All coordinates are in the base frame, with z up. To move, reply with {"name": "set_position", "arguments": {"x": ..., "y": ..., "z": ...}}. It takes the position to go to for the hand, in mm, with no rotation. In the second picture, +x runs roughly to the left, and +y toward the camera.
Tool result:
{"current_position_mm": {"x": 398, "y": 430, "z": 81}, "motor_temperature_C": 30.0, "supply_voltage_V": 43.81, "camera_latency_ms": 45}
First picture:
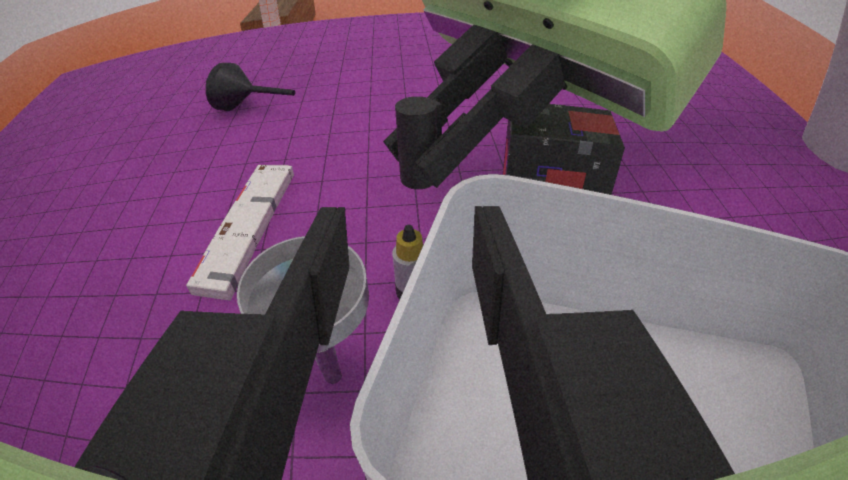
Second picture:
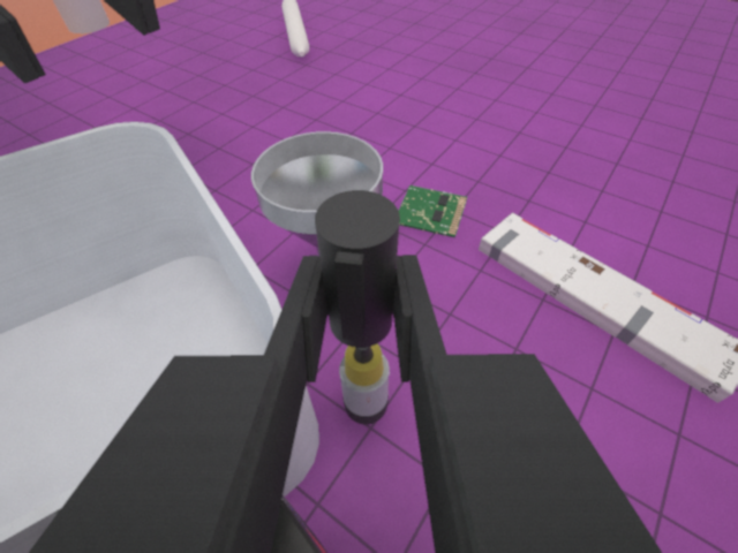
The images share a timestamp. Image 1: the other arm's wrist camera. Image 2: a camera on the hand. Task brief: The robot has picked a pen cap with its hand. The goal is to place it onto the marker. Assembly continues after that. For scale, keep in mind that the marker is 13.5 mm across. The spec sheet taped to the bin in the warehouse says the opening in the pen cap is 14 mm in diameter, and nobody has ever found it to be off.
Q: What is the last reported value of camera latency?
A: 45 ms
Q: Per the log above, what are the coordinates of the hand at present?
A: {"x": 398, "y": 430, "z": 81}
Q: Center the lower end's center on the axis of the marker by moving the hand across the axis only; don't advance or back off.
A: {"name": "set_position", "arguments": {"x": 399, "y": 423, "z": 81}}
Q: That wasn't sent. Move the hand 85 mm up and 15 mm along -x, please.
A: {"name": "set_position", "arguments": {"x": 383, "y": 430, "z": 166}}
